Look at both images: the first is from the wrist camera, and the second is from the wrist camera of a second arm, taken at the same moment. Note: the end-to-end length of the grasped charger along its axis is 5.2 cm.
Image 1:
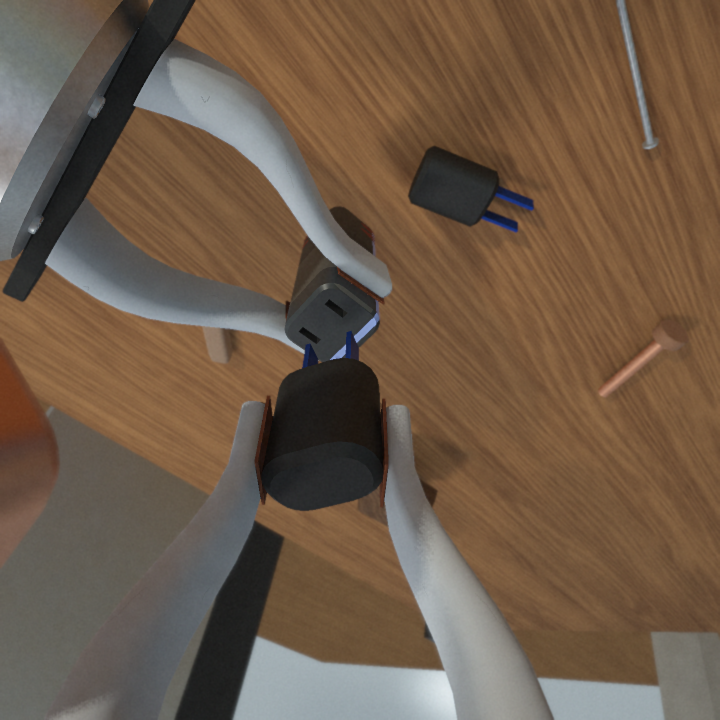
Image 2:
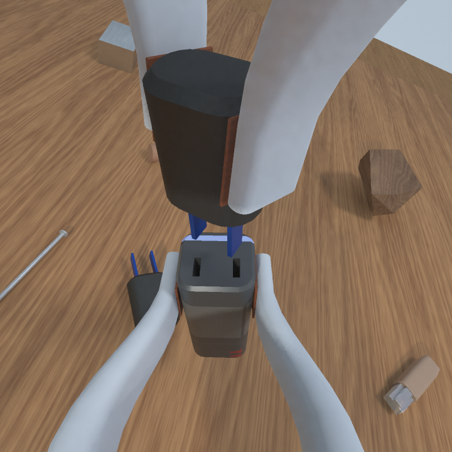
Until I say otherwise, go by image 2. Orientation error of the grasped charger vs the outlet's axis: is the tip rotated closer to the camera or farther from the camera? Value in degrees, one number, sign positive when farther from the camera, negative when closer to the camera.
0

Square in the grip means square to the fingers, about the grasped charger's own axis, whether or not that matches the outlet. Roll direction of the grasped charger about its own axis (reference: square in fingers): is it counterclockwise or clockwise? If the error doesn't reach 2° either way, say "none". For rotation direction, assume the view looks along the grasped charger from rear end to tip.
counterclockwise

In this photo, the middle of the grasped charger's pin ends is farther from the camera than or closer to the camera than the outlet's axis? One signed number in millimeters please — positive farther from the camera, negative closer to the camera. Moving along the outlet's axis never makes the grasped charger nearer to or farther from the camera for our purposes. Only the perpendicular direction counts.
4

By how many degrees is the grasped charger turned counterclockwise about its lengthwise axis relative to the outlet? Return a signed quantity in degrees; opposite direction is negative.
-29
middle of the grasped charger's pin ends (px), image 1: x=332, y=345
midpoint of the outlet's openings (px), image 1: x=322, y=322
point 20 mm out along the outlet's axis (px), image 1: x=318, y=360
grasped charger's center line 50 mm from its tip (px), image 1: x=322, y=476
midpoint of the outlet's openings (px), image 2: x=216, y=267
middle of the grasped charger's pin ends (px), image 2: x=216, y=241
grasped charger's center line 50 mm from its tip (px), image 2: x=209, y=83
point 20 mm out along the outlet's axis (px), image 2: x=214, y=228
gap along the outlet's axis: 8 mm
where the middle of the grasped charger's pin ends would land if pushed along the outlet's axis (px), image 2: x=217, y=256
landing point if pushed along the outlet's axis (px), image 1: x=333, y=330

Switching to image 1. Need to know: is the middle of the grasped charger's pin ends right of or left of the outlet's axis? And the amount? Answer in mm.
right, 4 mm
